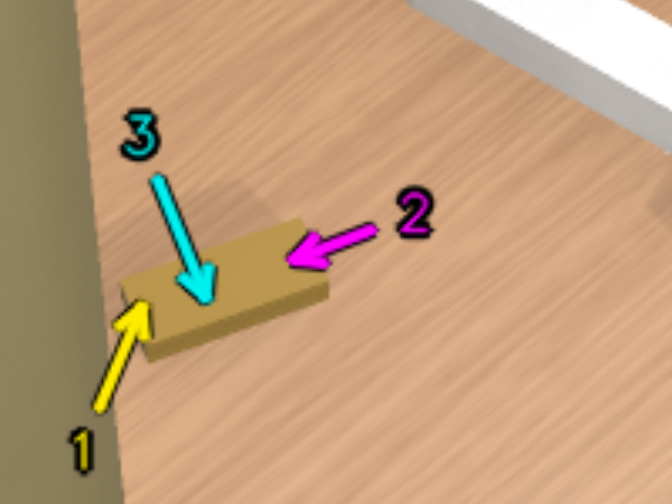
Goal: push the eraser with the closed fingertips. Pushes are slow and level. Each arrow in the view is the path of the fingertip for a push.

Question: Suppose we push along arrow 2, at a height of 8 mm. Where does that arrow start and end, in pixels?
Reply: From [371, 229] to [294, 260]

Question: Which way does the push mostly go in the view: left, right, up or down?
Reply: left

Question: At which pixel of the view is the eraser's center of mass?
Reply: [224, 289]

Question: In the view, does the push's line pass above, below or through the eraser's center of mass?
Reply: Through it

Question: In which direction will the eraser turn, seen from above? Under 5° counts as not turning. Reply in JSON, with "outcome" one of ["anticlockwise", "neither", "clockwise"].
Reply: {"outcome": "neither"}
